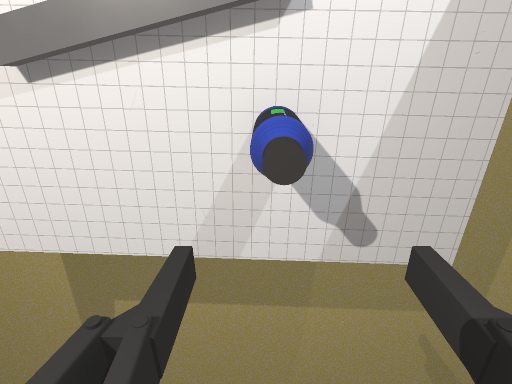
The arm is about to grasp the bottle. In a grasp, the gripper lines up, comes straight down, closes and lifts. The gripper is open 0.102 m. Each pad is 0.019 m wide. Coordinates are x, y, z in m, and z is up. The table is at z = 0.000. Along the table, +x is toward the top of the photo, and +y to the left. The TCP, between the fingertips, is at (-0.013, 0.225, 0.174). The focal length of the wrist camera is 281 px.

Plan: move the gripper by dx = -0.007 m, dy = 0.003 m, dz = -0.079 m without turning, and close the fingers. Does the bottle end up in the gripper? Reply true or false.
false
